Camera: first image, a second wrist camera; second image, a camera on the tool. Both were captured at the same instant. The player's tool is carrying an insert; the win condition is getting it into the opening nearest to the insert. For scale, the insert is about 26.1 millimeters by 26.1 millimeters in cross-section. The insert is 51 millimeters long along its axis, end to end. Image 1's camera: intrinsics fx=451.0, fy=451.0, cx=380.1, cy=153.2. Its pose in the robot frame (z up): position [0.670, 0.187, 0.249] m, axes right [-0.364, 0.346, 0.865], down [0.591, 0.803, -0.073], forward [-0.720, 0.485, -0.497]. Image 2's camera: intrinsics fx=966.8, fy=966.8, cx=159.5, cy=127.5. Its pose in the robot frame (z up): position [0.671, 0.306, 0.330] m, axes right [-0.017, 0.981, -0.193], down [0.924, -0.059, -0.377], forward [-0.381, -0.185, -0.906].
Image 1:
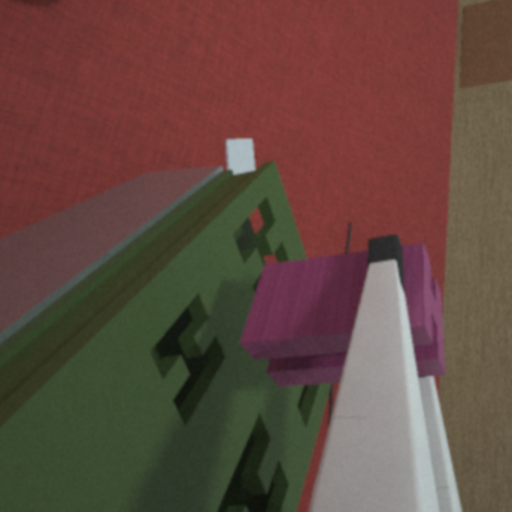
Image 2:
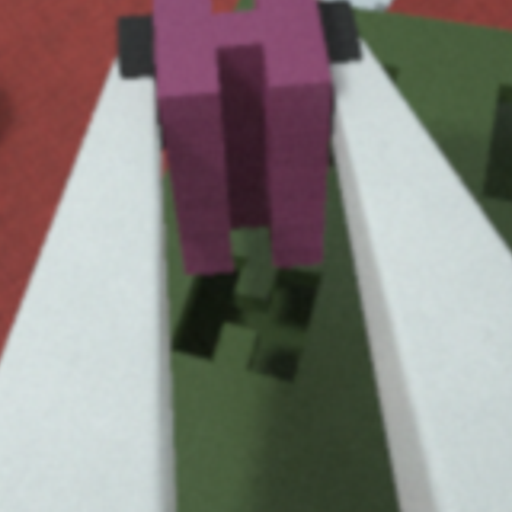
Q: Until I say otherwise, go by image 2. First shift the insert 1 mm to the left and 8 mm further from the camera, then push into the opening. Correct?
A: No. That move goes the wrong way. Tilt the insert's back end 2.3 deg further from the camera, pivoting on its tip. Roll it 20.6 deg clockwise, as seen from its back end. Shift the insert 1 mm to the left and 8 mm nearer to the camera. Then guide it straight in.
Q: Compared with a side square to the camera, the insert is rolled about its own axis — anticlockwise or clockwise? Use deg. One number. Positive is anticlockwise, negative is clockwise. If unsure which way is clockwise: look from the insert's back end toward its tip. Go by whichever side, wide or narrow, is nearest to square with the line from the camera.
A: 2.6
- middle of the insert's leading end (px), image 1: [271, 324]
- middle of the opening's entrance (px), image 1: [193, 355]
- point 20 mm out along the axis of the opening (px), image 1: [252, 347]
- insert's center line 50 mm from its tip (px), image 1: [429, 308]
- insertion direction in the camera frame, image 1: [-0.96, 0.19, 0.18]
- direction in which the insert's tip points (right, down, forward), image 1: [-0.96, 0.18, 0.22]
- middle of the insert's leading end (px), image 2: [247, 213]
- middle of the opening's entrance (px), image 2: [246, 310]
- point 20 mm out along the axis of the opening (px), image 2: [244, 256]
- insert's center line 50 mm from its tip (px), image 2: [237, 34]
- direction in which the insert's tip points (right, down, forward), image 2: [0.10, 0.64, 0.76]
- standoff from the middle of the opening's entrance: 24 mm
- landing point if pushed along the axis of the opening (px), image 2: [249, 279]
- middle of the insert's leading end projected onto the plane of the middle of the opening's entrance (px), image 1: [203, 333]
